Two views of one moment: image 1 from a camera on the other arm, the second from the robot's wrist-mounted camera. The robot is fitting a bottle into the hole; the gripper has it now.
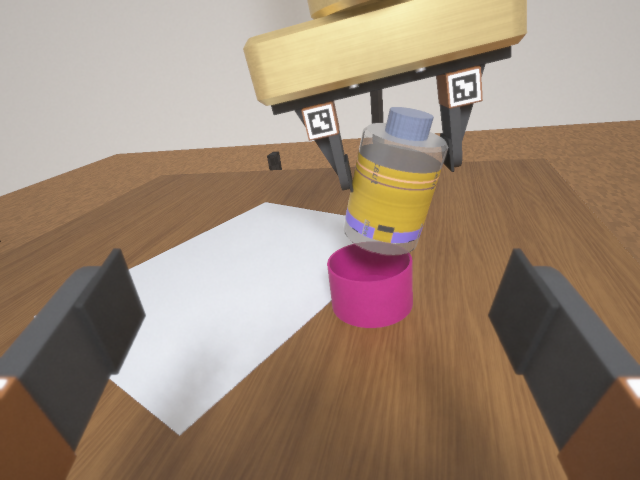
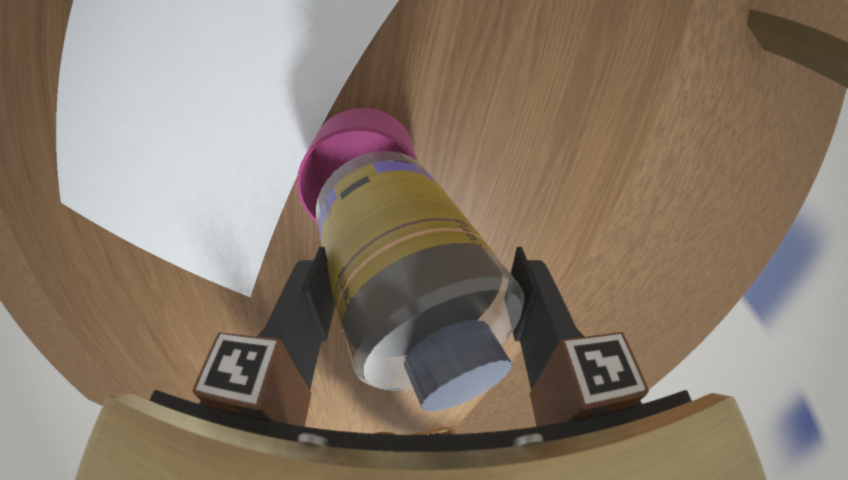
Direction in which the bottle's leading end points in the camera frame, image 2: [-0.37, -0.63, 0.68]
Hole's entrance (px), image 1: (368, 260)
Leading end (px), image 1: (379, 236)
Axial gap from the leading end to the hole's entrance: 1.7 cm
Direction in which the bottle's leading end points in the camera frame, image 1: [-0.14, 0.85, 0.51]
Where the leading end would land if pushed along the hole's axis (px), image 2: (376, 185)
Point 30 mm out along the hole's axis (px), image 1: (366, 219)
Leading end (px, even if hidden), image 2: (376, 205)
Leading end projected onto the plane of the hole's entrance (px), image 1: (380, 258)
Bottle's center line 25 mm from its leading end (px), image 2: (395, 244)
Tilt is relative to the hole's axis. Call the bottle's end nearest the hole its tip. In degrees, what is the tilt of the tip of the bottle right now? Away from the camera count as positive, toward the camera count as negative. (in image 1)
+4°
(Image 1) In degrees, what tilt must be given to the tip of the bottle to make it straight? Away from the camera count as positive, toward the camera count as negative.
-4°
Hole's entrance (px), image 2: (358, 188)
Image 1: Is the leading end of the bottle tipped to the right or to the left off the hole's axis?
Left
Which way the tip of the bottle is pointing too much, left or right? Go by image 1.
It points too much to the left.
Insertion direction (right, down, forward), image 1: [0.12, 0.89, 0.44]
